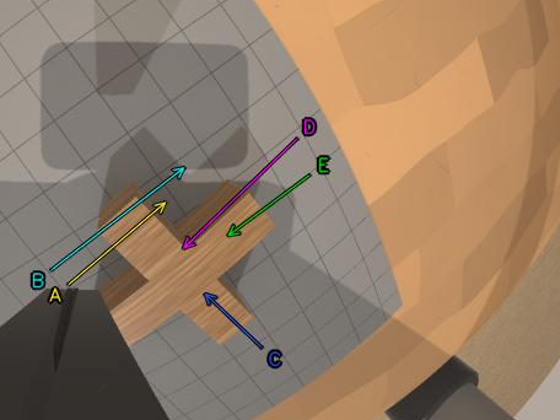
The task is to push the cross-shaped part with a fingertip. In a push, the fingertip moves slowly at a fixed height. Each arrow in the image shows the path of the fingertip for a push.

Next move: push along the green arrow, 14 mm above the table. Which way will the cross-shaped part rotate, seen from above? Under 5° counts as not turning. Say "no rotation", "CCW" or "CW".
no rotation
